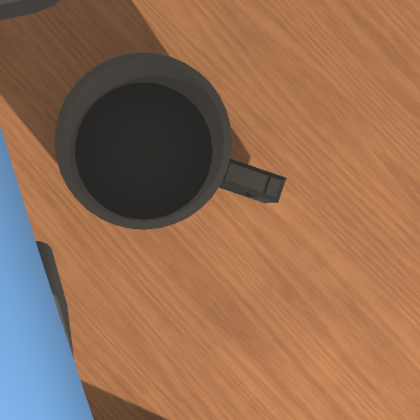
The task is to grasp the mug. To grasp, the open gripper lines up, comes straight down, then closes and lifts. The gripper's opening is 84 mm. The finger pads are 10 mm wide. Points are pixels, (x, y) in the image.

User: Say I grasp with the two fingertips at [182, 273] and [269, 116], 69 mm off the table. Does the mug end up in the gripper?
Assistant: Yes.
